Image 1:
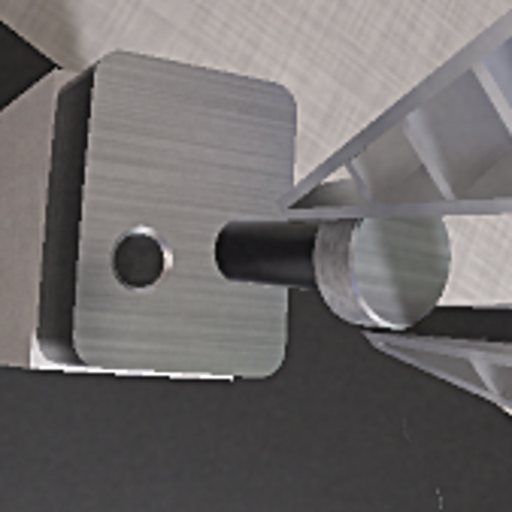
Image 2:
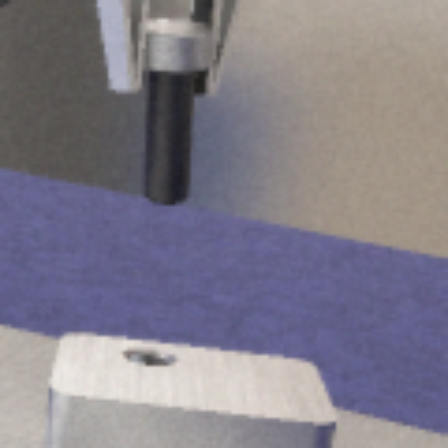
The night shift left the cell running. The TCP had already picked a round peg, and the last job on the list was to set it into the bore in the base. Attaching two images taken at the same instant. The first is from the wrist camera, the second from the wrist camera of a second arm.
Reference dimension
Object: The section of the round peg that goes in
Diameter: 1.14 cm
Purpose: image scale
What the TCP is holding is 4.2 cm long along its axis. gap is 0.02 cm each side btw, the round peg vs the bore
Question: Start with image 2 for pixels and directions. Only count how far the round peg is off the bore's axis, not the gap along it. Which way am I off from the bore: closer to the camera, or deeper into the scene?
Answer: Closer to the camera.
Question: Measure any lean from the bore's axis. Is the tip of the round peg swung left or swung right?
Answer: It's swung right.
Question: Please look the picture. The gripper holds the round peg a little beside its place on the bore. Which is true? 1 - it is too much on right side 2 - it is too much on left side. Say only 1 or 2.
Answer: 2
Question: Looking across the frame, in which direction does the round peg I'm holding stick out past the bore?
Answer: To the left.
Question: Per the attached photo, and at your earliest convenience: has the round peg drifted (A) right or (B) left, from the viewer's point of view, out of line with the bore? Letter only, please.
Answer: B
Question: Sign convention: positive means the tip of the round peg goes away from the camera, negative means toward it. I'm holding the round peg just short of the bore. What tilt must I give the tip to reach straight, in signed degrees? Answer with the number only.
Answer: -8
